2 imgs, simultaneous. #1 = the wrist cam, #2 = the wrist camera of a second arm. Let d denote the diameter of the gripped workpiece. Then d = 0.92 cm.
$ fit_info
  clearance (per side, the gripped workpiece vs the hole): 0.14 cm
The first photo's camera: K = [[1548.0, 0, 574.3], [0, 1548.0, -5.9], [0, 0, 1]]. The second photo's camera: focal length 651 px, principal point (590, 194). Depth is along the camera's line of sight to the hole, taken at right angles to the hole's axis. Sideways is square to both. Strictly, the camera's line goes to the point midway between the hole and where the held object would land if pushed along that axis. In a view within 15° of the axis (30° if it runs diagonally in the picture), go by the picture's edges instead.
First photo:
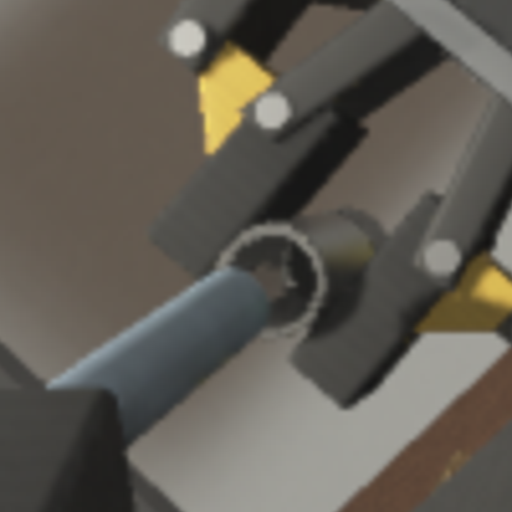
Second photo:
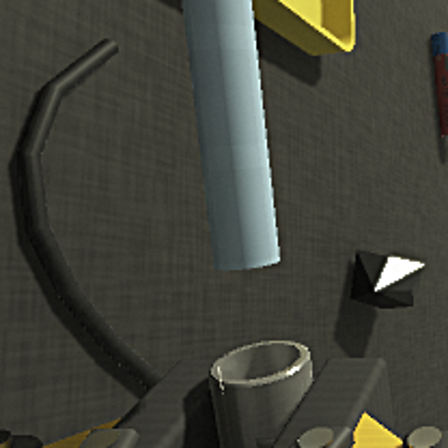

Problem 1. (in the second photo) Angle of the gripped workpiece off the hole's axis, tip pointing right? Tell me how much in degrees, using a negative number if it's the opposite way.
-1
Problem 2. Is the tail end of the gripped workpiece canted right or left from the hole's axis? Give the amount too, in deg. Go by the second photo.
right, 1°
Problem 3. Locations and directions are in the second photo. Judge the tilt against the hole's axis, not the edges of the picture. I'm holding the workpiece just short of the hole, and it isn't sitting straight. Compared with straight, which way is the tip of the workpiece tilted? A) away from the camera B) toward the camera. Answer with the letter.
B
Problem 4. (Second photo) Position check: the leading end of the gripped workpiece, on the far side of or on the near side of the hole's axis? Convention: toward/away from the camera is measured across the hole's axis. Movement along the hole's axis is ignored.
far side
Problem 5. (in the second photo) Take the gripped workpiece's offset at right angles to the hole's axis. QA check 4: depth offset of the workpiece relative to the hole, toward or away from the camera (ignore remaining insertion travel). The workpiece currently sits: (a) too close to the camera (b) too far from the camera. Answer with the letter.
b
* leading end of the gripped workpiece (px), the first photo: (231, 307)
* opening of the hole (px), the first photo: (271, 282)
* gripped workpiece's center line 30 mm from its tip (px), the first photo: (128, 386)
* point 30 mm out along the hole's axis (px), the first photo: (199, 308)
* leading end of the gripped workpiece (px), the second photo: (247, 264)
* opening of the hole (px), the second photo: (260, 360)
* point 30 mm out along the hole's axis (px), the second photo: (234, 179)
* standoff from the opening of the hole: 16.1 mm
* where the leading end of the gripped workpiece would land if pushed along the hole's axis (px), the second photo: (260, 356)
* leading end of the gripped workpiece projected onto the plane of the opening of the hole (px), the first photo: (267, 293)
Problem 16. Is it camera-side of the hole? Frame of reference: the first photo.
No.
